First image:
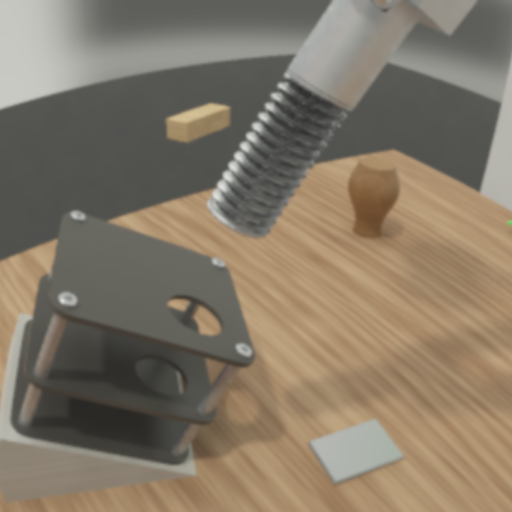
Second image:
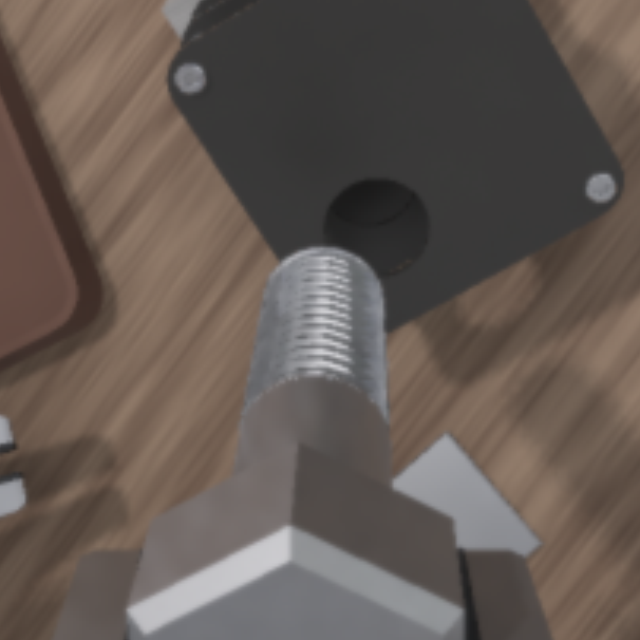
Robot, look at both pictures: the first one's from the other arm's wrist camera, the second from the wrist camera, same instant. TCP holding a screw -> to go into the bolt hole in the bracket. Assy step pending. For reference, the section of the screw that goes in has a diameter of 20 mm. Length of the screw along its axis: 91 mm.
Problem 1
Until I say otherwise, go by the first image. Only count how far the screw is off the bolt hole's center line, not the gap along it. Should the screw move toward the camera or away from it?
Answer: away
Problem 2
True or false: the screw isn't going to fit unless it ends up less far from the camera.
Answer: False
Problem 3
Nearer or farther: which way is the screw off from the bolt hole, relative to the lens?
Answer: Nearer
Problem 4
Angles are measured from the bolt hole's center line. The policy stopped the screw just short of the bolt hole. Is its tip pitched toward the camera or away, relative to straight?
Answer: Its tip is pitched away from the camera.
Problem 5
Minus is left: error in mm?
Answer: -4.0 mm
